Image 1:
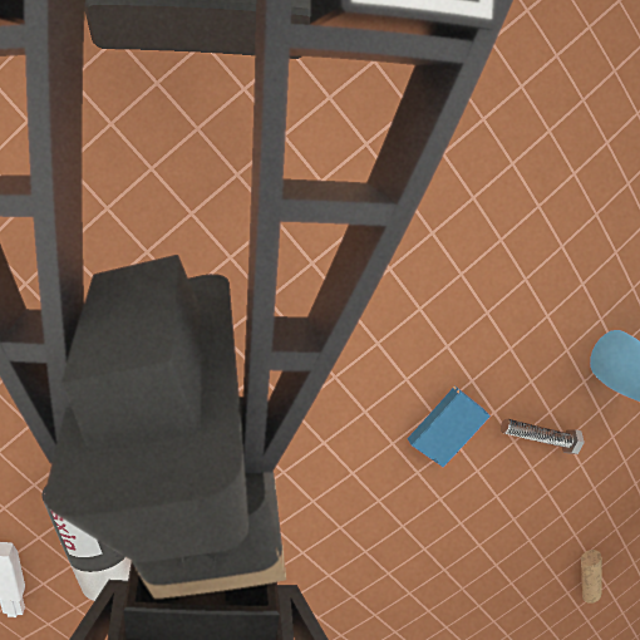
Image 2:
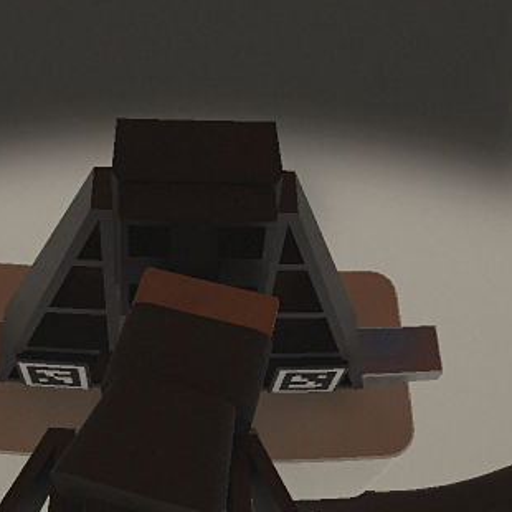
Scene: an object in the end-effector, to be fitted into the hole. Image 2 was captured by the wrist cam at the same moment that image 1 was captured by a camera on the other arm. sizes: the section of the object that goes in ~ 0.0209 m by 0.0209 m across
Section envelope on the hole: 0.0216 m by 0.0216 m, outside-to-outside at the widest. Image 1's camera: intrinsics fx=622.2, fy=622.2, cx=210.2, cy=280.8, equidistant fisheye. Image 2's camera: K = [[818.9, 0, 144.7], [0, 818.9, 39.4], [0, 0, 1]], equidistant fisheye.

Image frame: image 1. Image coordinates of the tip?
(219, 540)
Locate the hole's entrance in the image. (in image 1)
(203, 560)
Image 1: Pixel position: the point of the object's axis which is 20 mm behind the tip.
(186, 462)
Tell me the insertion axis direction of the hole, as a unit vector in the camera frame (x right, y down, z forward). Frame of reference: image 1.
[-0.02, 0.95, 0.31]
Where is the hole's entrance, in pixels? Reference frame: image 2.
(194, 272)
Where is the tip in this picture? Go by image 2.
(210, 311)
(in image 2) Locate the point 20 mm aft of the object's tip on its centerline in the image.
(175, 424)
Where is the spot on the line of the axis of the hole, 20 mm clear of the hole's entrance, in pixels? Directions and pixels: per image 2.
(195, 371)
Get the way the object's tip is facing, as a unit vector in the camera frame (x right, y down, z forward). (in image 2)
[0.30, -0.67, 0.68]
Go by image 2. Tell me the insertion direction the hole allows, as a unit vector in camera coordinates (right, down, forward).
[0.04, -0.53, 0.85]
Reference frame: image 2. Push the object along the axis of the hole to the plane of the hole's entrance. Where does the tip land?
(209, 280)
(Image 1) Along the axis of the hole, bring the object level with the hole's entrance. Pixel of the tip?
(218, 568)
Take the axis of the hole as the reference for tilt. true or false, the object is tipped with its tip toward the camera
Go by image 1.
false
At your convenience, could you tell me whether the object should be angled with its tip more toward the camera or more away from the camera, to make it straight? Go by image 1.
Toward
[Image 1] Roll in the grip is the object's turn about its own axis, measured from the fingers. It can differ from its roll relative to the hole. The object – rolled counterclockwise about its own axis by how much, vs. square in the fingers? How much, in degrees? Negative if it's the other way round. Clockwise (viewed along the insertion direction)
2
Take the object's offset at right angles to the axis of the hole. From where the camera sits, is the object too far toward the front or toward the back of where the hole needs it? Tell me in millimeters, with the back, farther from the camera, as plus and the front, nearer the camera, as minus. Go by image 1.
-2 mm
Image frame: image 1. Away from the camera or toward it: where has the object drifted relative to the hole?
Toward it
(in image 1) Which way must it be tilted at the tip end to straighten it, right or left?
left
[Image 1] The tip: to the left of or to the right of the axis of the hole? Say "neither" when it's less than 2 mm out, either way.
right
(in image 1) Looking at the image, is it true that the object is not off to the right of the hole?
No
